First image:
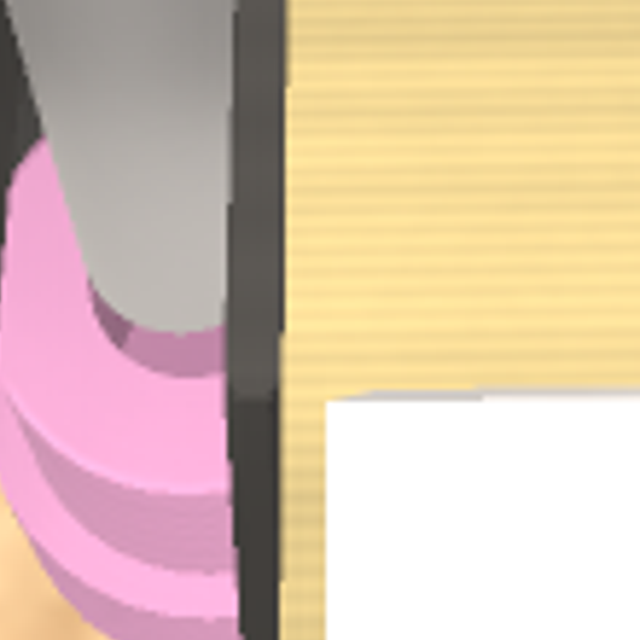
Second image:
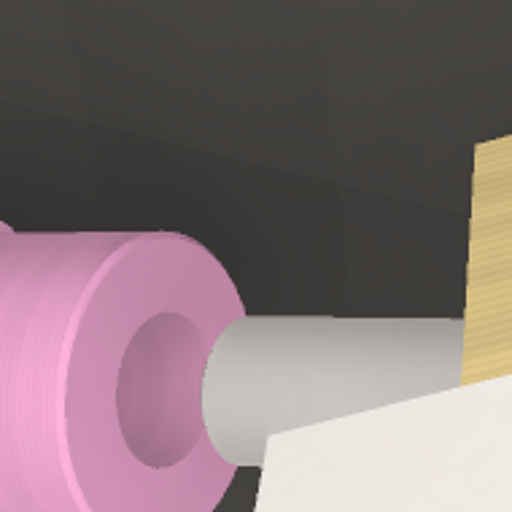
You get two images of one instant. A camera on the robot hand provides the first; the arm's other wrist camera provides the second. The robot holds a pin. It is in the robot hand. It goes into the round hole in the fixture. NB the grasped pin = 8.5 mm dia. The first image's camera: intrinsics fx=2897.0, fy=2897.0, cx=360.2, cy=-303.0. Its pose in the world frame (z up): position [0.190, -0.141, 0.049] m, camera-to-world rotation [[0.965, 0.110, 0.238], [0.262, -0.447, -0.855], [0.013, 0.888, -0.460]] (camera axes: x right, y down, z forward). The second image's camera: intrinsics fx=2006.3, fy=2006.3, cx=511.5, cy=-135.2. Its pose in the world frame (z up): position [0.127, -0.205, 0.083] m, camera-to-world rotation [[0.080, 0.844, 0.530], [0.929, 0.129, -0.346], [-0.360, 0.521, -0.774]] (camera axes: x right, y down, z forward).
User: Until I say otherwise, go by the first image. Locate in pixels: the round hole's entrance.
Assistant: (193, 273)
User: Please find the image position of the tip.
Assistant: (182, 235)
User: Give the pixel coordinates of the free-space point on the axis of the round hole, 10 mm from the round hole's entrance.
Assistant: (179, 203)
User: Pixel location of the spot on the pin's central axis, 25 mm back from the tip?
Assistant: (142, 19)
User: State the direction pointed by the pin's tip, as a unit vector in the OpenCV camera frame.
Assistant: [0.00, 0.46, 0.89]
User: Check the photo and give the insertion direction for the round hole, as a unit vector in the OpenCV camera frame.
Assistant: [0.00, 0.46, 0.89]
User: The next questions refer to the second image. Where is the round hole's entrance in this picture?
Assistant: (165, 389)
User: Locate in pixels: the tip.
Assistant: (240, 390)
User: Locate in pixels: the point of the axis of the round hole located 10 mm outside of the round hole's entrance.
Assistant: (302, 393)
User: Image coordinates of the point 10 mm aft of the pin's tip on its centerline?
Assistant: (384, 394)
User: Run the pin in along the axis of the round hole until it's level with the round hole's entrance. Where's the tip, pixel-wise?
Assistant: (164, 387)
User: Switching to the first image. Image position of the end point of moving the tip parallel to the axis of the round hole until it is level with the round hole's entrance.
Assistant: (190, 273)
